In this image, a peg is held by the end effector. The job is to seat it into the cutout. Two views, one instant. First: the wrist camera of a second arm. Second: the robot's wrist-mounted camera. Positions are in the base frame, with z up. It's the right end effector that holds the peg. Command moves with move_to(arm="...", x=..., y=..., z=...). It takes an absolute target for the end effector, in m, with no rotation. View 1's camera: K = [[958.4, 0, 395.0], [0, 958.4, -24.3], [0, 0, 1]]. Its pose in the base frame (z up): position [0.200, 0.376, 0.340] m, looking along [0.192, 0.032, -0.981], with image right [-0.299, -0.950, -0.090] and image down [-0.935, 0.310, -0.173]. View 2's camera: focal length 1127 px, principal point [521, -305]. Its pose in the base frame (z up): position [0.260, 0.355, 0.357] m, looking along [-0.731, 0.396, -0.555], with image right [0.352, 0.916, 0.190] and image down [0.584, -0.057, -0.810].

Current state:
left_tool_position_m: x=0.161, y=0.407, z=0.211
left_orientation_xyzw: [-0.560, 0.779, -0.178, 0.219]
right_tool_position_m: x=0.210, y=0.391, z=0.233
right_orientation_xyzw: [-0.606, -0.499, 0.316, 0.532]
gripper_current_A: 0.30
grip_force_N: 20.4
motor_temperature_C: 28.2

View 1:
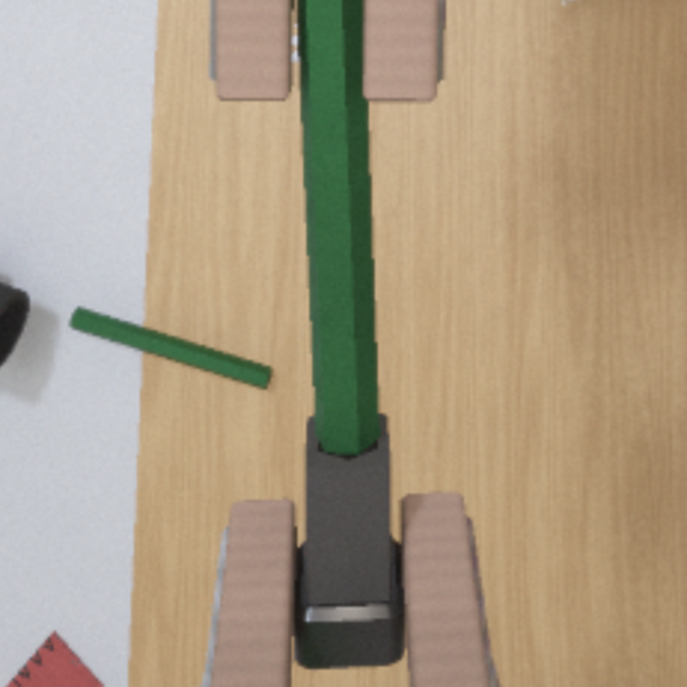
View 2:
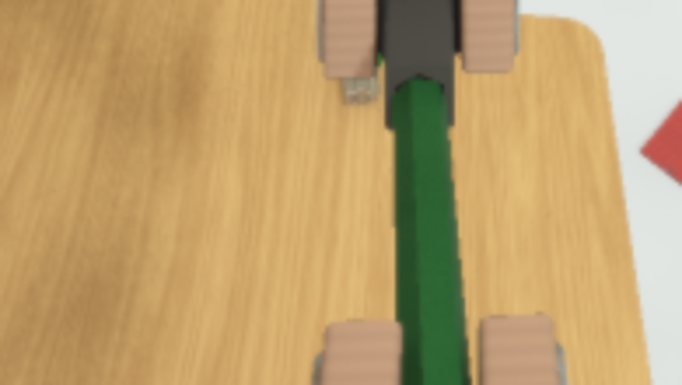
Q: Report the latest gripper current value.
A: 0.30 A
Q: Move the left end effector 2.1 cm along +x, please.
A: move_to(arm="left", x=0.182, y=0.407, z=0.211)
